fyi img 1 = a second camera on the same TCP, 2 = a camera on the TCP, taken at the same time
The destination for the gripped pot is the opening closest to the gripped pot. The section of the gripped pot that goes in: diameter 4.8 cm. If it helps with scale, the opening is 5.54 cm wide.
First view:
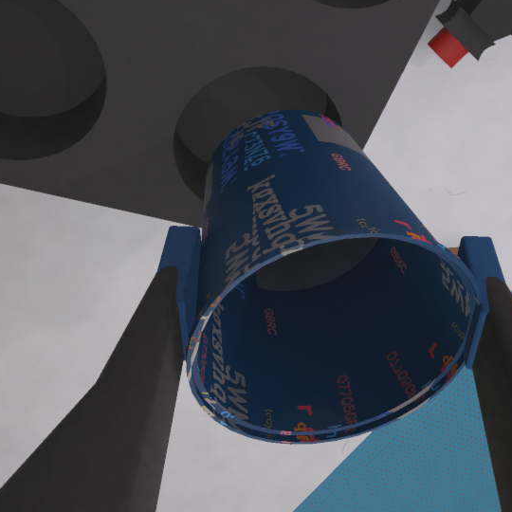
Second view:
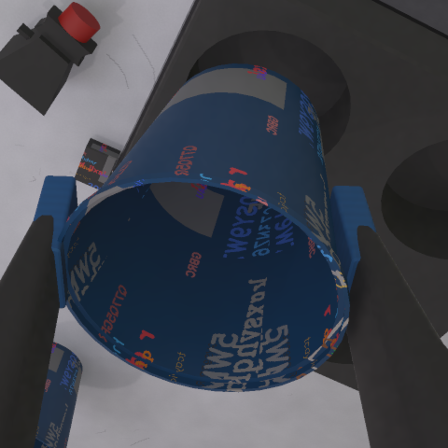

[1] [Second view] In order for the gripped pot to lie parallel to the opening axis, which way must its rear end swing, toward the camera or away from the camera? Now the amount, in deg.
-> 1° away

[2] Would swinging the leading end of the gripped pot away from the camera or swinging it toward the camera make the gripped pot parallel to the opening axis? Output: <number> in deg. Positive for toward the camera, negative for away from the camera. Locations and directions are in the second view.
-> 1

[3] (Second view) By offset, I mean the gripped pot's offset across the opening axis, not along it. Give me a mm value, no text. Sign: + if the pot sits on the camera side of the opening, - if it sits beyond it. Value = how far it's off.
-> 1

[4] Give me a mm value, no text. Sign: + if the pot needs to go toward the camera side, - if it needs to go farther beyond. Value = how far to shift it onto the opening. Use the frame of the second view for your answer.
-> -1

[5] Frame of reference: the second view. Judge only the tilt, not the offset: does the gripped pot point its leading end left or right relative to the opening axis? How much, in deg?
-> 2° right

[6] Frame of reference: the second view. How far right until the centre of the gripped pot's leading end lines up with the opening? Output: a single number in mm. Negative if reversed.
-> 5

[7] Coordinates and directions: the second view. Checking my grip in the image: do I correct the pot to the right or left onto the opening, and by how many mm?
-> Right, 5 mm

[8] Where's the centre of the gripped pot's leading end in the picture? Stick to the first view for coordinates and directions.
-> (284, 179)

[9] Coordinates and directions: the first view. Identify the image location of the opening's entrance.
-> (259, 146)

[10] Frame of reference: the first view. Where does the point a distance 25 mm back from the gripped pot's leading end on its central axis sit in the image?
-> (300, 229)

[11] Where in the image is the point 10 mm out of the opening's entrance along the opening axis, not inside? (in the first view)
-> (263, 162)

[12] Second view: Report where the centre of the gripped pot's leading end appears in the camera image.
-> (242, 133)

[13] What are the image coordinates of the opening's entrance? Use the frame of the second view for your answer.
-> (265, 106)

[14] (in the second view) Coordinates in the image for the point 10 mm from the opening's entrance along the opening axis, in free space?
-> (262, 123)

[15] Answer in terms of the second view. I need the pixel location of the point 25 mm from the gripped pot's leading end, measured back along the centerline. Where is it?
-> (228, 180)

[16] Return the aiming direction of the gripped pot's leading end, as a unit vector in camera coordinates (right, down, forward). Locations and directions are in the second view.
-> [0.22, -0.59, 0.78]

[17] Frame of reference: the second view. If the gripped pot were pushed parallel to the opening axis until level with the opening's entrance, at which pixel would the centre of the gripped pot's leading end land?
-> (249, 101)

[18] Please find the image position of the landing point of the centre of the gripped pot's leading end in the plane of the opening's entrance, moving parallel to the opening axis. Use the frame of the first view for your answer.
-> (276, 148)

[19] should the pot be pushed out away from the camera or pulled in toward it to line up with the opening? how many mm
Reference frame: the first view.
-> pulled in toward the camera, 2 mm

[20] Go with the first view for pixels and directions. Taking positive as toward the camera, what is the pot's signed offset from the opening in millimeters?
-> -2 mm

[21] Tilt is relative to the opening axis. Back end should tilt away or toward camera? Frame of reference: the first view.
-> toward

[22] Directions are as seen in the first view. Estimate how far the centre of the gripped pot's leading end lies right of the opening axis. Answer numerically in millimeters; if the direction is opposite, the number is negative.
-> 5

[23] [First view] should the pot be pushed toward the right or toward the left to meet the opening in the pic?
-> toward the left
